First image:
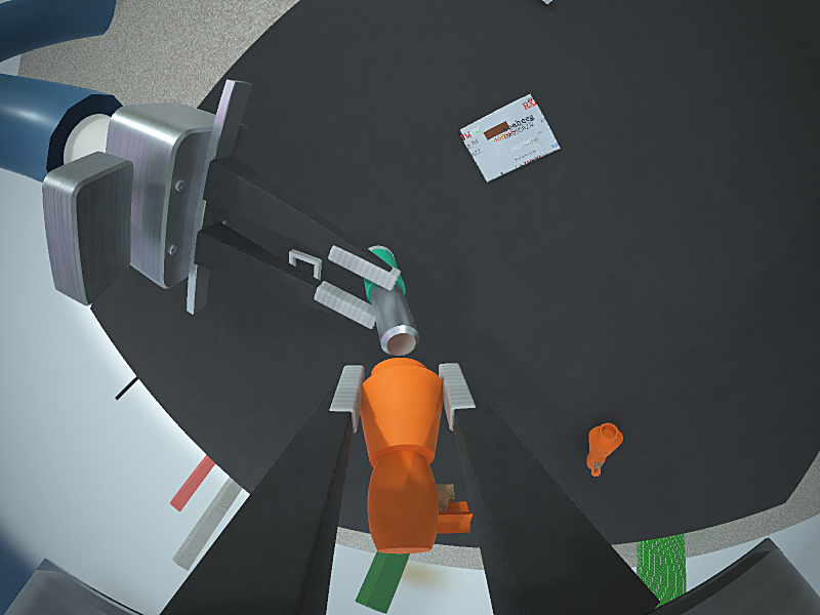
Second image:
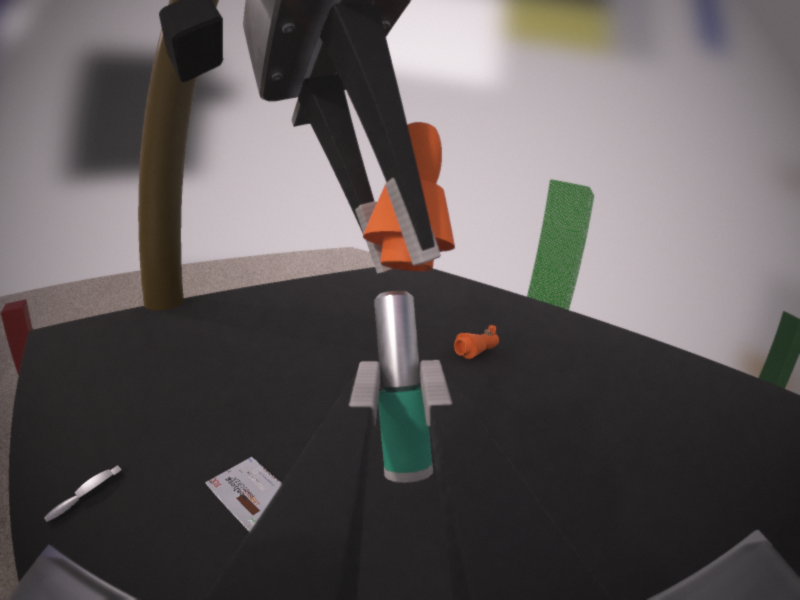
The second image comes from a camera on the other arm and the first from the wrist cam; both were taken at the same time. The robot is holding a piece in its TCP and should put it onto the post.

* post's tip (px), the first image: (401, 344)
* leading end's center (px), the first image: (399, 375)
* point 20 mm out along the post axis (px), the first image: (412, 382)
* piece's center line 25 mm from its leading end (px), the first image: (401, 435)
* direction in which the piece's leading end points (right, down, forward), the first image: [-0.04, -0.67, 0.74]
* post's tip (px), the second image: (393, 293)
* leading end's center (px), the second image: (406, 266)
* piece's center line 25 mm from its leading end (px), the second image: (412, 207)
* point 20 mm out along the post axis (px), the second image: (389, 245)
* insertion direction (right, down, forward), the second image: [0.08, 0.98, -0.17]
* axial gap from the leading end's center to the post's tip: 10 mm
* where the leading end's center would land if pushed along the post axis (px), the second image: (409, 292)
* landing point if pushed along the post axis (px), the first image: (394, 356)
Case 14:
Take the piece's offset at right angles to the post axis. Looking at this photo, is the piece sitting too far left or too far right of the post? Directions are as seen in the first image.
It's sitting too far left.
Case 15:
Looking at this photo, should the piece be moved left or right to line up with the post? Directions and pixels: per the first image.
It should be moved right.
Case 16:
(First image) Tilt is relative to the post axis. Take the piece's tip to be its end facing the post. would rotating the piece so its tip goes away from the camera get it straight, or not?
yes
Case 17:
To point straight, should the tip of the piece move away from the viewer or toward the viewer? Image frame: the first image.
away
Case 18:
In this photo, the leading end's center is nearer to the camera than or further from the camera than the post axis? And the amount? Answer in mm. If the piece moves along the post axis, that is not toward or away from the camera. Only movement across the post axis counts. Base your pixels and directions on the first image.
further, 5 mm
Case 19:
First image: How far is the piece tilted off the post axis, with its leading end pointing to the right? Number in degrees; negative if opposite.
+11
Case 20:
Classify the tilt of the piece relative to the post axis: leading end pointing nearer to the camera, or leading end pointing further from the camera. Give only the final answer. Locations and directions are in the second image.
further
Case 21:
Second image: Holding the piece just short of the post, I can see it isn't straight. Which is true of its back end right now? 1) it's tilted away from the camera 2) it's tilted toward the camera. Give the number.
2
